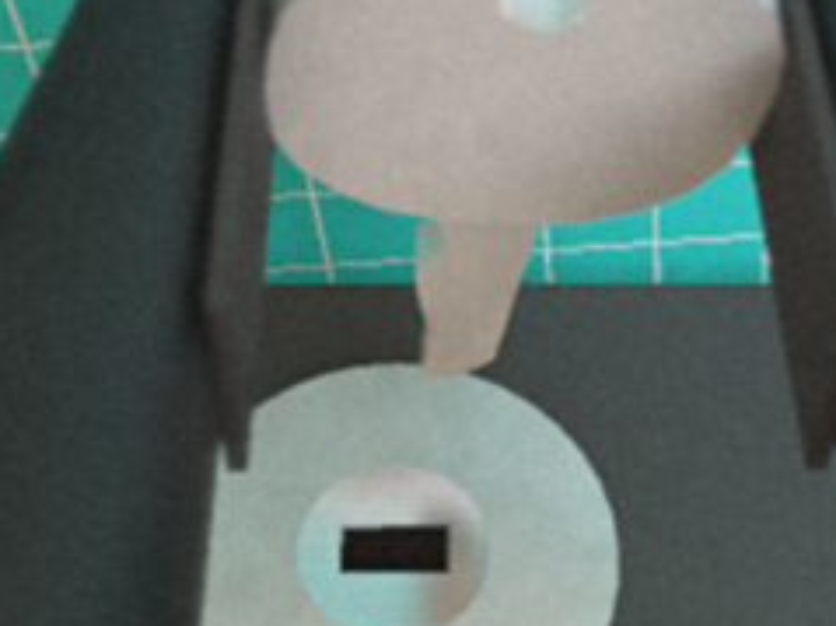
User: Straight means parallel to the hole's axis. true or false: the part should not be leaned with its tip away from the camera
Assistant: true

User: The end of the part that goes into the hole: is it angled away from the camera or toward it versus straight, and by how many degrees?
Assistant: Away from the camera, 10°

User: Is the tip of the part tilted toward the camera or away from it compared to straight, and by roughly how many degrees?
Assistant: Away from the camera, 10°

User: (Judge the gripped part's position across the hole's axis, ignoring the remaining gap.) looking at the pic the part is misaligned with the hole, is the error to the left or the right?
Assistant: to the right

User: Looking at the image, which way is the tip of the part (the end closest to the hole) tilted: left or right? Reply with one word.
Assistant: left

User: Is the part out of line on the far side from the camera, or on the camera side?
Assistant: On the far side from the camera, 7.7 mm.

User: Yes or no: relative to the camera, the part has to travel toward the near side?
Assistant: Yes

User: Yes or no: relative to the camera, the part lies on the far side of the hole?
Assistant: Yes
